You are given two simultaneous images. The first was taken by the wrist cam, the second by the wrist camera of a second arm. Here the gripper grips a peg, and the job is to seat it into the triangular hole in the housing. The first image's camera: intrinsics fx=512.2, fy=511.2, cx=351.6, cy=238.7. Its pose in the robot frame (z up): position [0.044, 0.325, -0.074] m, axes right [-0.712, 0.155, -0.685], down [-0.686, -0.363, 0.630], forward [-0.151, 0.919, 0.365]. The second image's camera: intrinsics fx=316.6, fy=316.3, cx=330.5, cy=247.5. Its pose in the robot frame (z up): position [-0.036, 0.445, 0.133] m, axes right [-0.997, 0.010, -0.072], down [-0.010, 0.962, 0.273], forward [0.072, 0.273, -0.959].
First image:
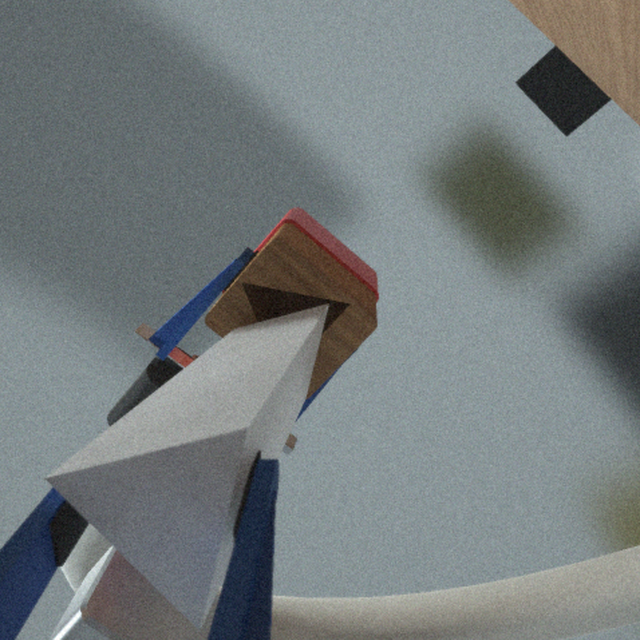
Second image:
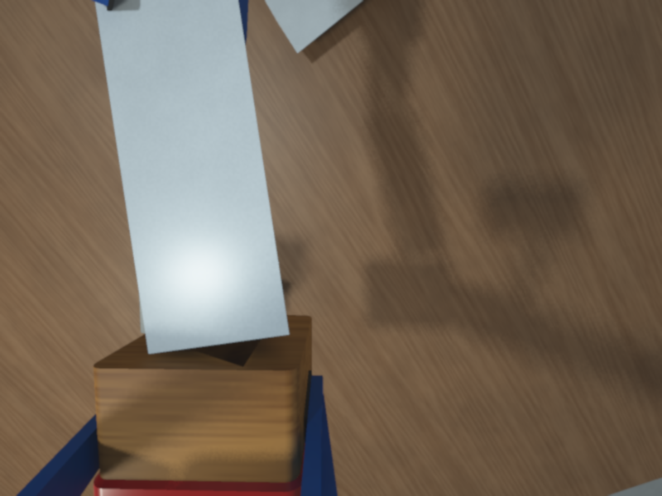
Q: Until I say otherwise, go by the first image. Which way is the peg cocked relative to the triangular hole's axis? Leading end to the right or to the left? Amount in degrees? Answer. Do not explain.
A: right, 6 degrees
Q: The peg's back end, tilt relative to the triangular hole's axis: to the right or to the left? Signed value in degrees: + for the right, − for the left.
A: -6
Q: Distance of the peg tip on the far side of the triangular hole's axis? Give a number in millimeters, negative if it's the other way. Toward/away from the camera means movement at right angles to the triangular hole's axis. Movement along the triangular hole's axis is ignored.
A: 7.6
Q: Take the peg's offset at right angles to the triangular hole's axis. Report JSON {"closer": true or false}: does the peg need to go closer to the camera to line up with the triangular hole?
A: {"closer": true}
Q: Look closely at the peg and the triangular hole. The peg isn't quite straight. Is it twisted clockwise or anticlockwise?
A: anticlockwise
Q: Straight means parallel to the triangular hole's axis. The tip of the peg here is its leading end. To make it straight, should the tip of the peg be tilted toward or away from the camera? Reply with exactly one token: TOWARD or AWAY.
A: TOWARD
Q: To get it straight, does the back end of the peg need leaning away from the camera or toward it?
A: Away from the camera
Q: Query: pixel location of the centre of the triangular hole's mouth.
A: [290, 322]
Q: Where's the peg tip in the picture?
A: [289, 343]
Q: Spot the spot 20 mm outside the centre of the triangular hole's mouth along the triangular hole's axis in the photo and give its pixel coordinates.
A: [283, 343]
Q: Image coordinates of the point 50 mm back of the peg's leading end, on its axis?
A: [256, 387]
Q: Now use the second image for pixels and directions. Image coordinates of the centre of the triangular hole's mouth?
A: [224, 335]
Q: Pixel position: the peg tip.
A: [233, 332]
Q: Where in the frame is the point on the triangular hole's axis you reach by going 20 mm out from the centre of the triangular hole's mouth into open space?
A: [223, 277]
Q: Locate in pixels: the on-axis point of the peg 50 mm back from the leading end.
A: [209, 177]
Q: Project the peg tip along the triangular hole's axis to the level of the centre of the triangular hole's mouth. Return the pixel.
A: [233, 343]
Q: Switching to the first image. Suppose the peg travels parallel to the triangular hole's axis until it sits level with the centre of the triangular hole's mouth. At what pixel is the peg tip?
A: [290, 340]
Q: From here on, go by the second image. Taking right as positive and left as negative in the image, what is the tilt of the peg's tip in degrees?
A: 7°
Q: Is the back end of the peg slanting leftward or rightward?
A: It slants leftward.
